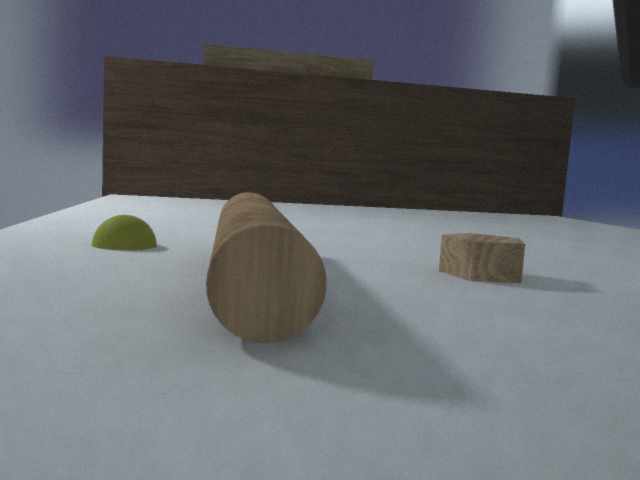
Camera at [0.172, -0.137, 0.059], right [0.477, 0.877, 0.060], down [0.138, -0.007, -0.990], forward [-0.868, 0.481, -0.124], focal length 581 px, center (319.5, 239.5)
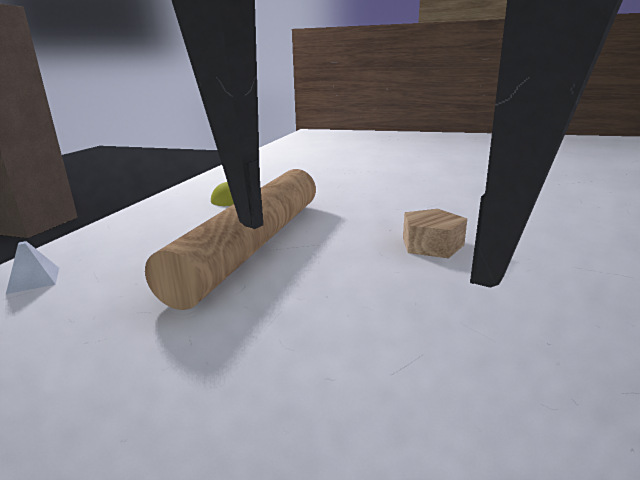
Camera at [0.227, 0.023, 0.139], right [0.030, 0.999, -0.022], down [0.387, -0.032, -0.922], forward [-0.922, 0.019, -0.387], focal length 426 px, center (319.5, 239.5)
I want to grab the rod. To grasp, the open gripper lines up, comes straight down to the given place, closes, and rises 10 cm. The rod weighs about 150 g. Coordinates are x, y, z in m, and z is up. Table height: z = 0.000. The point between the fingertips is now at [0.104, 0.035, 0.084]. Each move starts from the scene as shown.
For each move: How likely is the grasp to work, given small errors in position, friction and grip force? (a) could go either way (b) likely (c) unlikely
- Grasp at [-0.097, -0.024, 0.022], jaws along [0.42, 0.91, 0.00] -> b
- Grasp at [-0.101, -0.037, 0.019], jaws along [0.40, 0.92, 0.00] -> b
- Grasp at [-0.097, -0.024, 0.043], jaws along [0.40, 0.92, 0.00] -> c
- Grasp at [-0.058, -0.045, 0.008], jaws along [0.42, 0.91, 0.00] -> b
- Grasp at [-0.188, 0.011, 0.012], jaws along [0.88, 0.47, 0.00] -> c
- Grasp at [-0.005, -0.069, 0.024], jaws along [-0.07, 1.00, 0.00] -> c
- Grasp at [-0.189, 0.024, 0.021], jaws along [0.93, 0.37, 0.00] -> c
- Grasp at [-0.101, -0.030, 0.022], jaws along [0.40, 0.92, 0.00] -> b
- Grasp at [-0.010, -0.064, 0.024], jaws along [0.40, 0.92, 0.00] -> a
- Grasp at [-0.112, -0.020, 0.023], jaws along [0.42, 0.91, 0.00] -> b
